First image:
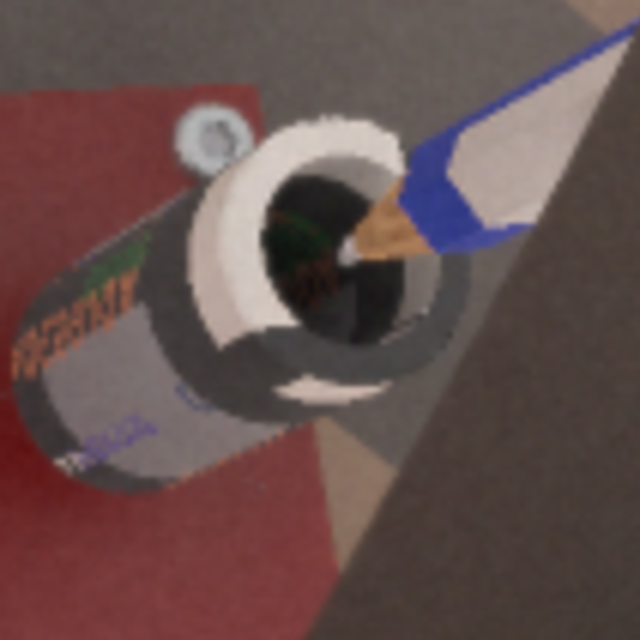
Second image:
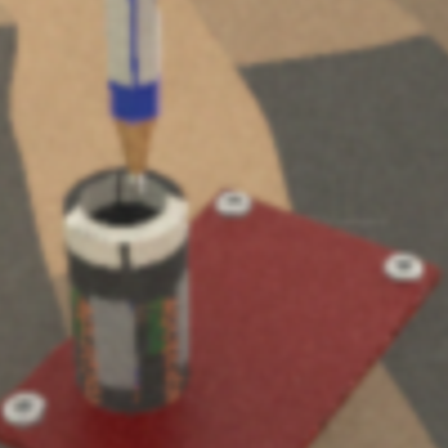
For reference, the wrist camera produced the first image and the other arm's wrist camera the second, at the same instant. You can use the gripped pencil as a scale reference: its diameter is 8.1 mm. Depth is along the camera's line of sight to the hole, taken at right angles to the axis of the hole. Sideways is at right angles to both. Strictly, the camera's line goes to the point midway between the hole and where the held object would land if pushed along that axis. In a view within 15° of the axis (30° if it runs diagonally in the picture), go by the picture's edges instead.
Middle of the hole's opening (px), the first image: (352, 249)
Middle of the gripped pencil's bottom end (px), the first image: (342, 256)
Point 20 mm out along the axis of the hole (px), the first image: (501, 167)
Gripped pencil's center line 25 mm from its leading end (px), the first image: (532, 154)
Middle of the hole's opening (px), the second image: (124, 201)
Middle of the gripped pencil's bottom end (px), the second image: (137, 192)
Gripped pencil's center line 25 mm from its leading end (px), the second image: (133, 50)
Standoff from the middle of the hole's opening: 0.2 cm
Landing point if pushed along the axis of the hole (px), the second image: (137, 202)
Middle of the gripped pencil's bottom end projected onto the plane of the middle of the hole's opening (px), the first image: (329, 263)
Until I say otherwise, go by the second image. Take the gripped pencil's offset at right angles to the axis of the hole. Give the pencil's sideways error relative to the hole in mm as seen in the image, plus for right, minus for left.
+2 mm
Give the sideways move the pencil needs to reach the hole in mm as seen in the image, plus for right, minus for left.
-2 mm
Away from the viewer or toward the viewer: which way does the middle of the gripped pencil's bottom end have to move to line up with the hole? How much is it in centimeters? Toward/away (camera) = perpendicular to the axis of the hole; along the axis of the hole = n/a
0.0 cm
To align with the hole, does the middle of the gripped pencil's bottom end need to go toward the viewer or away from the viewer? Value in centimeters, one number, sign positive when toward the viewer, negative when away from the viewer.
0.0
